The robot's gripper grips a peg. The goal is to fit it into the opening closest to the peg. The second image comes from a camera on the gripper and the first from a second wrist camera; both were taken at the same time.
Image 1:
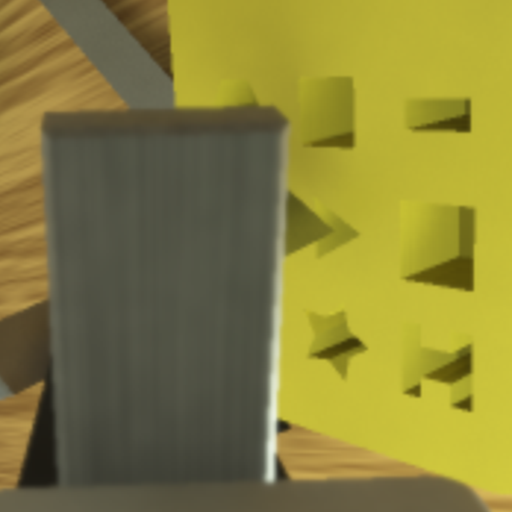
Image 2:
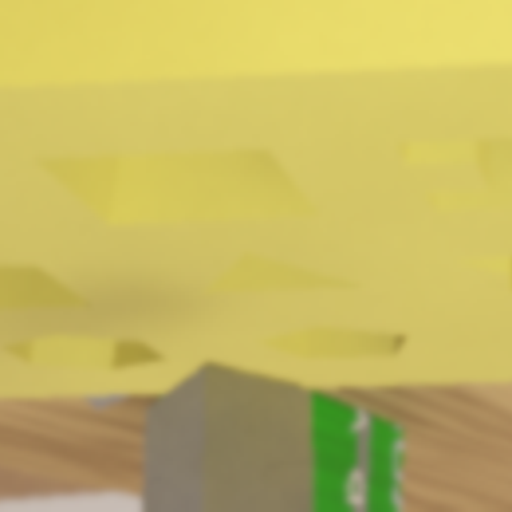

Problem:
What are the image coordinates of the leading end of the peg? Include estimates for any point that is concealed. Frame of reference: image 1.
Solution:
(306,222)
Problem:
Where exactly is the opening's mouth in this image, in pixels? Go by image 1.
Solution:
(329,230)
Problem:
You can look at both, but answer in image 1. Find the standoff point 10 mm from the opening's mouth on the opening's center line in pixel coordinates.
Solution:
(297,240)
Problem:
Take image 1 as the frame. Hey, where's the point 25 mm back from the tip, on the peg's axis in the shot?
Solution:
(221,264)
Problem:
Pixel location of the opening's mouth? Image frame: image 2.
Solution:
(271,278)
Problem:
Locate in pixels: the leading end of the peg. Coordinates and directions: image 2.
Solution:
(221,381)
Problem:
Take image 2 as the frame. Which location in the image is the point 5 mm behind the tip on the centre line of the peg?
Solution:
(220,451)
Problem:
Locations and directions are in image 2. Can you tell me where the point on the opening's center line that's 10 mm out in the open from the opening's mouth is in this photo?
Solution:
(260,412)
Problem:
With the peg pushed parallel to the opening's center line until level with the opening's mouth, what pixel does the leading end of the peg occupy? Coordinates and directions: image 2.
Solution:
(231,278)
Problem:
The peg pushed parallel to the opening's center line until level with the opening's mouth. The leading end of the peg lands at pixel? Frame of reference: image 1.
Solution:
(330,215)
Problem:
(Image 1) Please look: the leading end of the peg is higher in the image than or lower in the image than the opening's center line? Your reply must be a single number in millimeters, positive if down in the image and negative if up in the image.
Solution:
-3
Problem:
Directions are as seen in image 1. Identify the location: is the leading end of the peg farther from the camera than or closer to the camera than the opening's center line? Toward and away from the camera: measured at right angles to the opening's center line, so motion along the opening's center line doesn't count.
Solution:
Closer
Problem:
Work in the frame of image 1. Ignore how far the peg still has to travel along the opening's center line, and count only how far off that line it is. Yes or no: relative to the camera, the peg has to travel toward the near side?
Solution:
No
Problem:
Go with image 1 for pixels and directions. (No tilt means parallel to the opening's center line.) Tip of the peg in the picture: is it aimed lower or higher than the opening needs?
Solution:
higher
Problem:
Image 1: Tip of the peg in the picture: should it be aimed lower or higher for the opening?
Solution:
lower
